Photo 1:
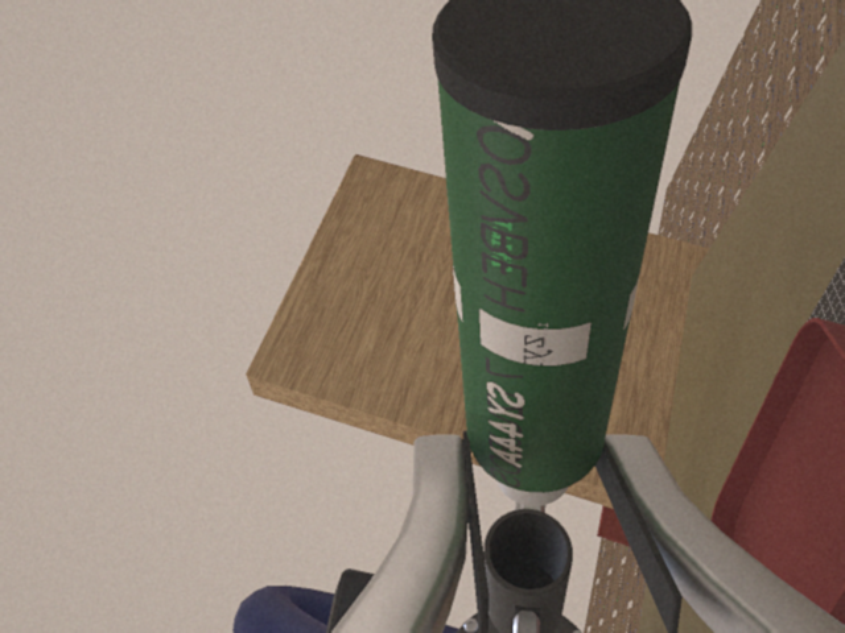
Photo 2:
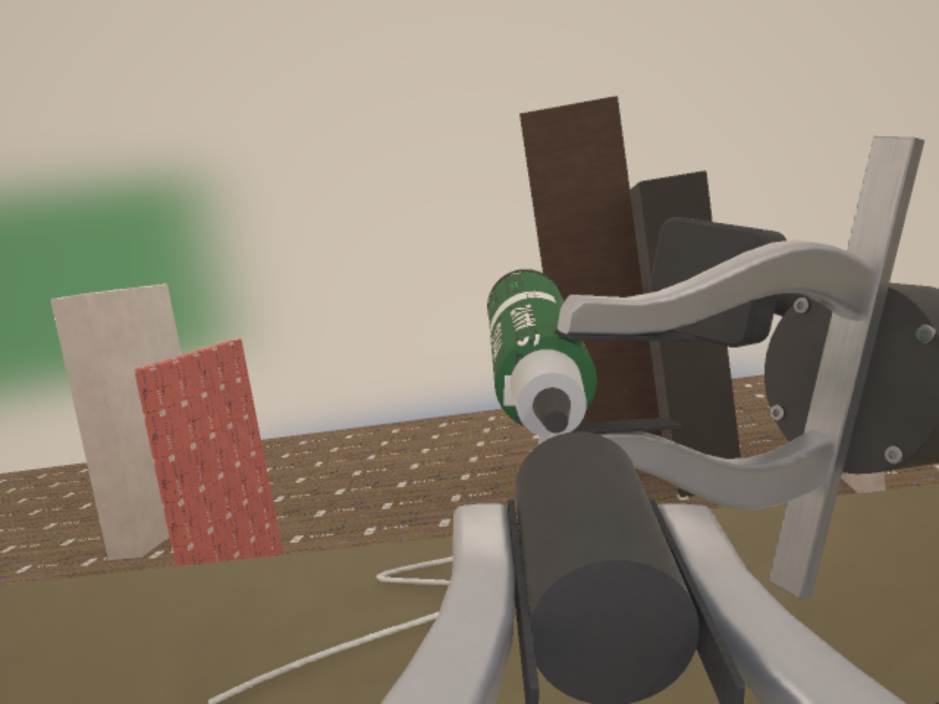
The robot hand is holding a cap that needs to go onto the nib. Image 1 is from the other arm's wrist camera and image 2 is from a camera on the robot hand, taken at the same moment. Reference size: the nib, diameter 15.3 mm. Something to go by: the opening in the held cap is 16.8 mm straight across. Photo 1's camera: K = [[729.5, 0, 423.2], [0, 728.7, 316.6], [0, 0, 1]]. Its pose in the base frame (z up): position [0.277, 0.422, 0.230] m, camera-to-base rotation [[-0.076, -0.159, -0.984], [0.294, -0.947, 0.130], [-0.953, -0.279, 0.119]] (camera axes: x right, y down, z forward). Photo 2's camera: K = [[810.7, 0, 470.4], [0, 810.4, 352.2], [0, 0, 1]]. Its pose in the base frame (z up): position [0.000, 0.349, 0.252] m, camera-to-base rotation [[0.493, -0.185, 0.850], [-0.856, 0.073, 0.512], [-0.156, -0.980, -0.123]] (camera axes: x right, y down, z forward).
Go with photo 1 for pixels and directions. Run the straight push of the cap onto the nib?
Yes. It's lined up and straight, so push it straight on.

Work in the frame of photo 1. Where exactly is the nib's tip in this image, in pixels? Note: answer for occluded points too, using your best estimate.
x=531, y=492

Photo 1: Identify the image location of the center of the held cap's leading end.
x=528, y=550

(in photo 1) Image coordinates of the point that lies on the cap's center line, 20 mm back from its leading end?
x=526, y=581

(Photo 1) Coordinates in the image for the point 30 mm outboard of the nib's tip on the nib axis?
x=527, y=552

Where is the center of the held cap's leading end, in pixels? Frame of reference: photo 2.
x=576, y=487

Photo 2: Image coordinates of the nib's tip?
x=556, y=422

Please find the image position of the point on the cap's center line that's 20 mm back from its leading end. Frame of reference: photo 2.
x=593, y=555

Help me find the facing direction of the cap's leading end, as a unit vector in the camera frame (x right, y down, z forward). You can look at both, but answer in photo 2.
[0.01, -0.29, 0.96]

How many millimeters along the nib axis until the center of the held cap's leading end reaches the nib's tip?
27.5 mm

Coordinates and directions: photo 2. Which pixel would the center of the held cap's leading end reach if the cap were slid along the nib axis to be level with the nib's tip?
x=558, y=422

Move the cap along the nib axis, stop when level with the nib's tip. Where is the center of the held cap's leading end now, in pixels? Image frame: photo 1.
x=531, y=493
